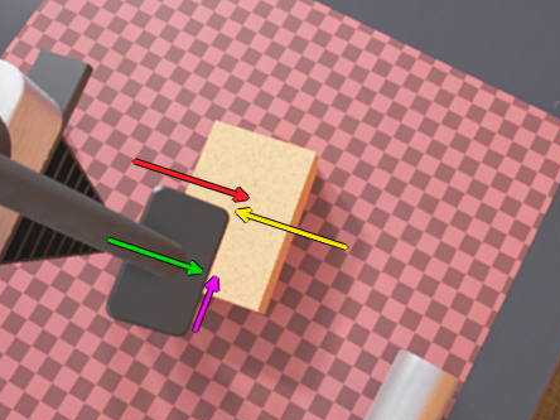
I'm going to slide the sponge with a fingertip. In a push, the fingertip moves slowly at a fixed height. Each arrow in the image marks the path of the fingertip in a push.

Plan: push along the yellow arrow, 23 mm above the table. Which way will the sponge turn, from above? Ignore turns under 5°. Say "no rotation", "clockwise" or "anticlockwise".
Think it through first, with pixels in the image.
The push goes from [345, 247] to [238, 211].
In the image, it goes mostly left.
The center of mass is at [240, 217]. Projected to the push's height, it's at [237, 213].
The push's line passes through the center of mass.
Pushing left, through the center of mass, slides it with almost no turn.
Answer: no rotation
